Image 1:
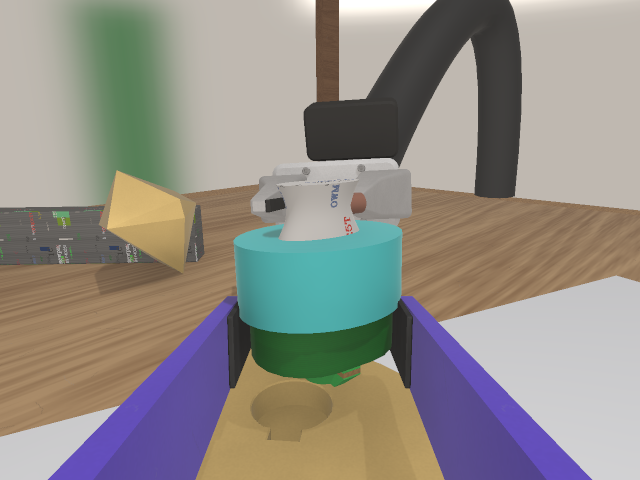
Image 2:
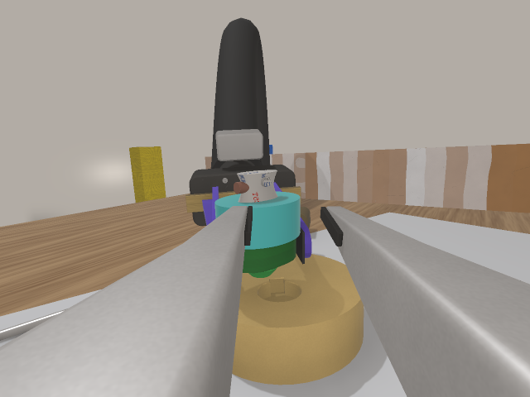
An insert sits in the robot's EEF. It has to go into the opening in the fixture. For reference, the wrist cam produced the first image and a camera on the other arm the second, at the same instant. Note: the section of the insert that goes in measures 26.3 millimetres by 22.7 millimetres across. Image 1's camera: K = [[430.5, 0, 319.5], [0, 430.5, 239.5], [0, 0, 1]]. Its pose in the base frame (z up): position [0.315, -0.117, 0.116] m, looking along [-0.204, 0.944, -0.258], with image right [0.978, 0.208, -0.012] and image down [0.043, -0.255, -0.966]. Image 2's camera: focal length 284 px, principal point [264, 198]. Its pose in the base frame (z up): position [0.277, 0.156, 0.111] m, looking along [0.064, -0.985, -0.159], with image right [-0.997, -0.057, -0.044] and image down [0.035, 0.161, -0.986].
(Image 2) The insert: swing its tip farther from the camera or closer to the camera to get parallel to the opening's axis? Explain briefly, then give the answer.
If it were straight, the insert would be seen about 66° from end-on
It's seen about 64° from end-on
Its tail end leans 66 - 64 = 2° closer to the camera, so its tip points farther from the camera
Final answer: closer

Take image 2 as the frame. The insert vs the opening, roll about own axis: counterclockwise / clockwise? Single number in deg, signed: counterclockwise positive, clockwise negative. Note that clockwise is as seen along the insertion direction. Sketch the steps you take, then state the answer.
Across its tip, its midline runs from [252, 276] to [268, 269]
Matched to the opening, that would run from [250, 273] to [271, 272]
So it's rolled about 37° counterclockwise
Final answer: 37

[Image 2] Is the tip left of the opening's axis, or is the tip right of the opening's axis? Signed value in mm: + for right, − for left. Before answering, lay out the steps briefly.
Tip at [260, 273], opening at [279, 290]
Gap along the axis ≈ 11.5 mm
Pushed straight in, it lands at [261, 291]
Its miss has a component of 17.5 px left
Scale that way ≈ 1.69 px/mm
Offset = 17.5 / 1.69 = 10.4 mm
Final answer: -10.4

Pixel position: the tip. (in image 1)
[323, 373]

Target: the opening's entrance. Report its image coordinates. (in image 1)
[292, 403]

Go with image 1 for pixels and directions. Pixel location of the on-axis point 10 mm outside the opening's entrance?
[291, 375]

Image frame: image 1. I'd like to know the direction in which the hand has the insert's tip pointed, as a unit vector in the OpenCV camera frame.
[0.02, 0.98, 0.22]

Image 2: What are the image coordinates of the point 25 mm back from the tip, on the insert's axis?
[259, 232]

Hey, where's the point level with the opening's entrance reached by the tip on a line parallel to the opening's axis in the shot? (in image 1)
[324, 405]

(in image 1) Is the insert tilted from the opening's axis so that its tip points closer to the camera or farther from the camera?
closer

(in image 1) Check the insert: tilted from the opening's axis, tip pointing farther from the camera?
no
